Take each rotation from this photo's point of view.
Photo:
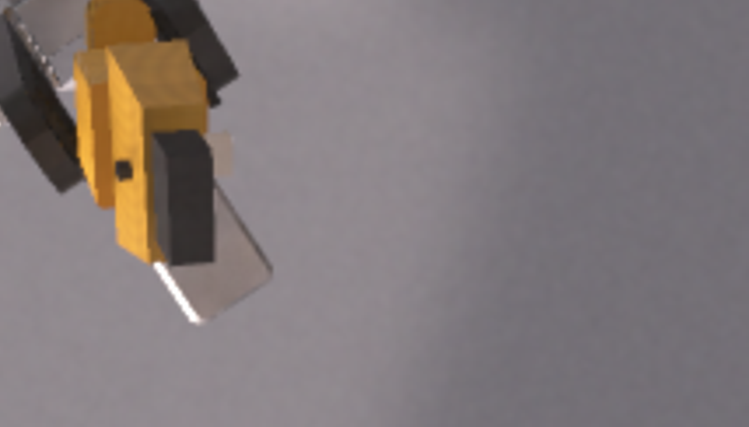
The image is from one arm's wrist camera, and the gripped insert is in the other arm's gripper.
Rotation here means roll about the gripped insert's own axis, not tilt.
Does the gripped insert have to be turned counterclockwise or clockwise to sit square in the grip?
Counterclockwise
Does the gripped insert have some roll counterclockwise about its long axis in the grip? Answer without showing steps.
No
